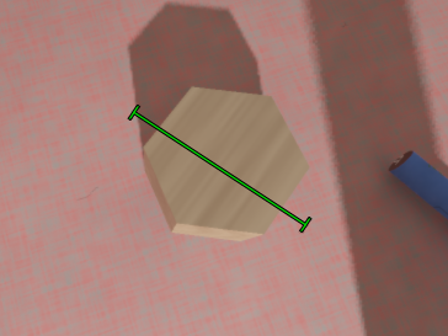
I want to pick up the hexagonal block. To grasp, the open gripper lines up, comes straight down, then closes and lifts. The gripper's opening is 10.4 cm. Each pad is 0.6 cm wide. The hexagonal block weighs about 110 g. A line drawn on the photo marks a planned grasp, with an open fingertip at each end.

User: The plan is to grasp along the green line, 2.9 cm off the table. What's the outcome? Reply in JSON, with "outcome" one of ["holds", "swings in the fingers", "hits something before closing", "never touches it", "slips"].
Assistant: {"outcome": "holds"}
